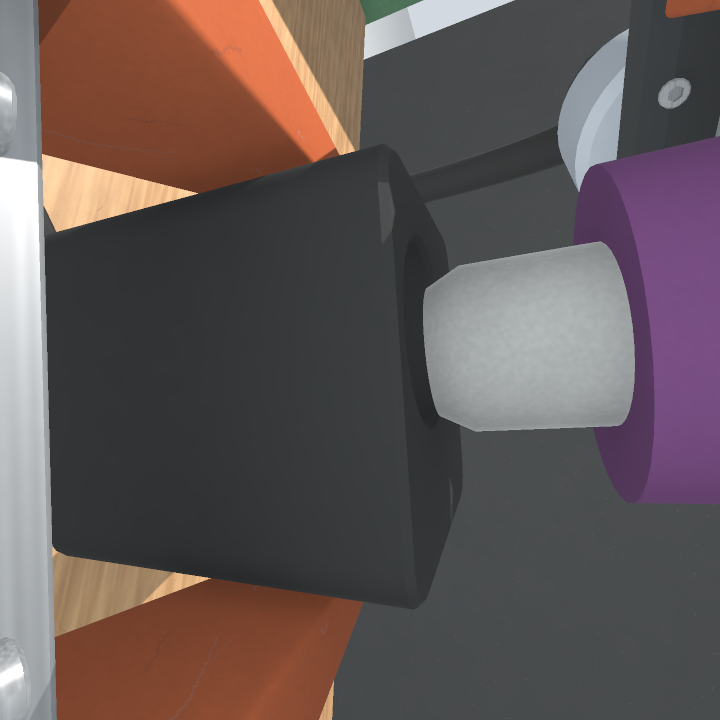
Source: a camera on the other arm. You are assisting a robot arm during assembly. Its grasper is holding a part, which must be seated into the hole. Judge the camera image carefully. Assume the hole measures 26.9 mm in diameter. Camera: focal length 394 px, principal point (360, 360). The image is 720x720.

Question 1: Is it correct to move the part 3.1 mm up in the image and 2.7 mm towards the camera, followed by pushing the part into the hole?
Yes. It's already straight, so go ahead.
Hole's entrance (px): (427, 332)
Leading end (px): (435, 351)
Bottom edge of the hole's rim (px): (434, 421)
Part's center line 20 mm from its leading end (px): (580, 336)
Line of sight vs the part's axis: 82°
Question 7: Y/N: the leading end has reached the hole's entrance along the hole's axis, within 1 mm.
Yes
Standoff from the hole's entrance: 0.6 mm
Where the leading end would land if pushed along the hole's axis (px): (432, 352)
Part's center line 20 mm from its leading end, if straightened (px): (581, 340)
